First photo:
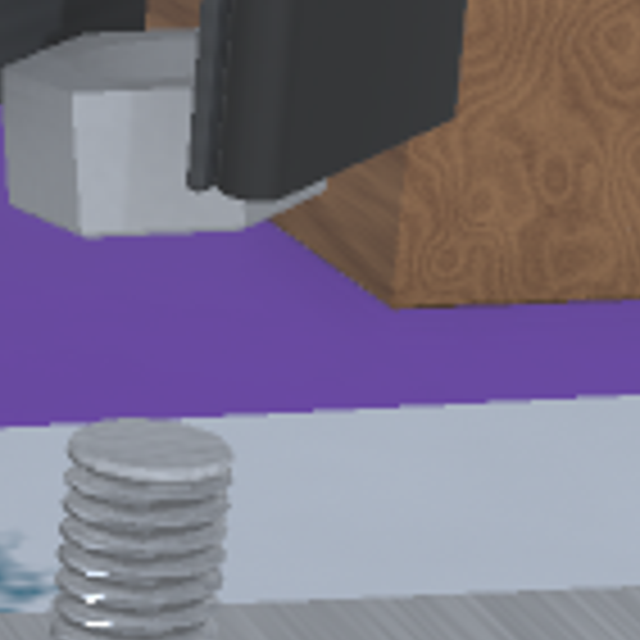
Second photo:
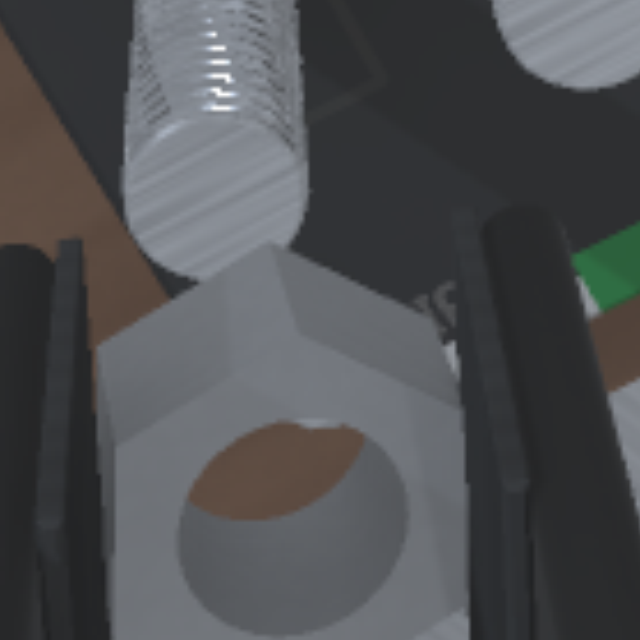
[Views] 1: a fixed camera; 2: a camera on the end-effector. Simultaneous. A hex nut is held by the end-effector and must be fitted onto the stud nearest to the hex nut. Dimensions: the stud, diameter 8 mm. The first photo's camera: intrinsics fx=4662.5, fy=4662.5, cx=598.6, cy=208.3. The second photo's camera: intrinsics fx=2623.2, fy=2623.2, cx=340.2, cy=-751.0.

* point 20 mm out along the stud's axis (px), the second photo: [214, 516]

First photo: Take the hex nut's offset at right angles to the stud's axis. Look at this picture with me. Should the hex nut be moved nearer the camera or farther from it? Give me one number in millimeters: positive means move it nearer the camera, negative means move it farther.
+3 mm

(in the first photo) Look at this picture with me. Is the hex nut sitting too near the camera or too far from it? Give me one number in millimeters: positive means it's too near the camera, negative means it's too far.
-3 mm
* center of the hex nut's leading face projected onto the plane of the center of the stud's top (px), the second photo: [258, 258]

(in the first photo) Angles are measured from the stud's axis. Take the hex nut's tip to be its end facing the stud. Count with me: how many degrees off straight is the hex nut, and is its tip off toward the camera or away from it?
2 degrees, toward the camera.

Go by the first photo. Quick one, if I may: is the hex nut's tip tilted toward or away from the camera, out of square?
Toward
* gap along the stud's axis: 11 mm
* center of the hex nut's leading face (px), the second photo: [262, 419]
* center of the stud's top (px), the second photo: [215, 200]
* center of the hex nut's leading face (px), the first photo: [168, 201]
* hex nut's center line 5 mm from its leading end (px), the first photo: [162, 96]
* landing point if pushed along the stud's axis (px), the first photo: [147, 421]
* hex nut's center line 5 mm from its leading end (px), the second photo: [285, 497]
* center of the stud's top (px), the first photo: [151, 443]

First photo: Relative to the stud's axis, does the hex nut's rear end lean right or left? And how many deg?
left, 9°

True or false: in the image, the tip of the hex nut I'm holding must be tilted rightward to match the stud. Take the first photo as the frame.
False

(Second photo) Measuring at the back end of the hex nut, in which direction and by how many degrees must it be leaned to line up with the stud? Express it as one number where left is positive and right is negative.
+8°

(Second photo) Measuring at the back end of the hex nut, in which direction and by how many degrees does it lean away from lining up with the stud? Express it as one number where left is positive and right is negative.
-8°
